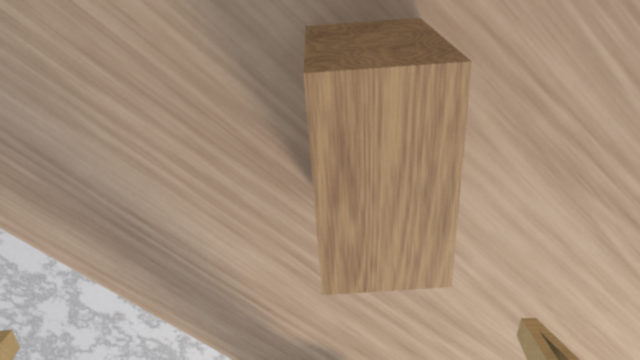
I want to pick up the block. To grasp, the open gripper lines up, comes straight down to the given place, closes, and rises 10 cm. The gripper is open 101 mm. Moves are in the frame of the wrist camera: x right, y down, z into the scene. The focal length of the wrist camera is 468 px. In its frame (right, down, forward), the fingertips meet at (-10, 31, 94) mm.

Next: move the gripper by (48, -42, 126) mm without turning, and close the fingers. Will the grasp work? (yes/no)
yes

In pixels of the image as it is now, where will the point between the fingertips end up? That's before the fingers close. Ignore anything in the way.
(401, 156)

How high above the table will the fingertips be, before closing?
58 mm
